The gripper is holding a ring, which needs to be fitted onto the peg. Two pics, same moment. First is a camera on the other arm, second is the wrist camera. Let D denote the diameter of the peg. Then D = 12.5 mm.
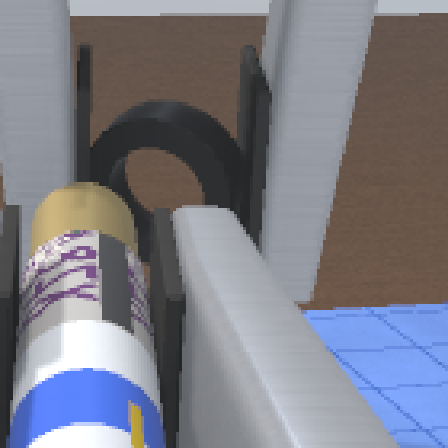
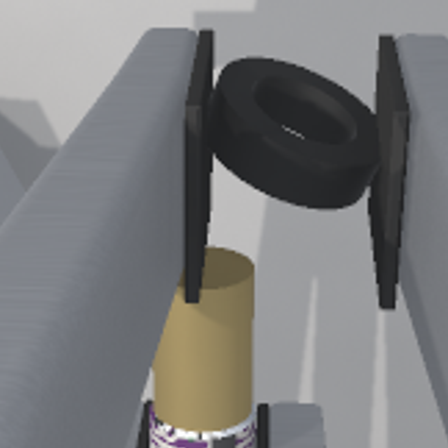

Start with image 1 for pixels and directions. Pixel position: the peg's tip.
x=83, y=232
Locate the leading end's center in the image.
x=155, y=195
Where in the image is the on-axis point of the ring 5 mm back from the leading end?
x=168, y=179
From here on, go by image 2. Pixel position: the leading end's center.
x=282, y=154
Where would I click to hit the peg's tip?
x=202, y=267
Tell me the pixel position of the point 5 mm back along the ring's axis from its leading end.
x=299, y=119
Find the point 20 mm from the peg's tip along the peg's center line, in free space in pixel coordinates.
x=202, y=108
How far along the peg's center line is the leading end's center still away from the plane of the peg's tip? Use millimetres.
15 mm
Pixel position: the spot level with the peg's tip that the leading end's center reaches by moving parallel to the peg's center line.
x=280, y=270
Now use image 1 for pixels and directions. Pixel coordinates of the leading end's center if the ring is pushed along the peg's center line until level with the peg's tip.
x=161, y=231
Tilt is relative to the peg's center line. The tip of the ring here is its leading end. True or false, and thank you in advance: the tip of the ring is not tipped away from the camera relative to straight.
False
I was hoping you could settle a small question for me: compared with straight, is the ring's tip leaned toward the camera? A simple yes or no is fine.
No
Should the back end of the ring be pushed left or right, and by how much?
Left, 23°
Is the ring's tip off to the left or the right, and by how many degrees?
The left, 23°
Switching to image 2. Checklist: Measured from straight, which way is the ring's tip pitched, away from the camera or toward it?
The tip is pitched 11° away from the camera.
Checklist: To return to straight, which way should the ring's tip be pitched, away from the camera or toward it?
The tip should be pitched 11° toward the camera.
